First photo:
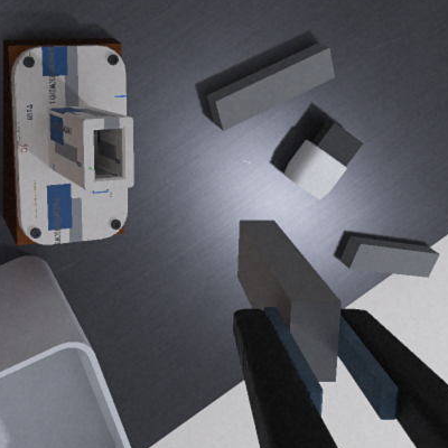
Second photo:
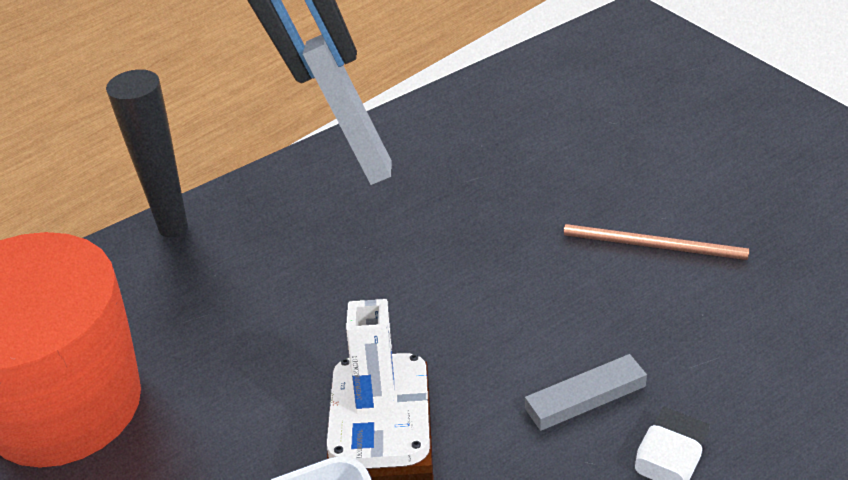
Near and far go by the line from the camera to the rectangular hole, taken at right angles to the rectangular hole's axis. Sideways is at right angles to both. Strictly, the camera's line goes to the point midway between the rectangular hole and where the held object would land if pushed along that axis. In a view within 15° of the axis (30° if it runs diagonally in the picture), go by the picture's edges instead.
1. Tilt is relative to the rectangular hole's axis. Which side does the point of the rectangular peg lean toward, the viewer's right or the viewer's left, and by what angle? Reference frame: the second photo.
The viewer's right, 20°

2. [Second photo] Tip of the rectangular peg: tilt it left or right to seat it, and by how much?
Left by 20°

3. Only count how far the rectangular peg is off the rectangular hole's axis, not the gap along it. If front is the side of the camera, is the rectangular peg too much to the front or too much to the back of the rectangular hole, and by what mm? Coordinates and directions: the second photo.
Too much to the front, 15.1 mm.

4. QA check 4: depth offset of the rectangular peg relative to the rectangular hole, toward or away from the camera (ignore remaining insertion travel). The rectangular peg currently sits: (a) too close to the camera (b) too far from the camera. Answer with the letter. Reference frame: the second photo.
a

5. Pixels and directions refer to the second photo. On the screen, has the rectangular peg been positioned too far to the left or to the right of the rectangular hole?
It has been positioned too far to the right.

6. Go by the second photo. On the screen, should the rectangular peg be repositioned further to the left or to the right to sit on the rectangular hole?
It should be repositioned further to the left.
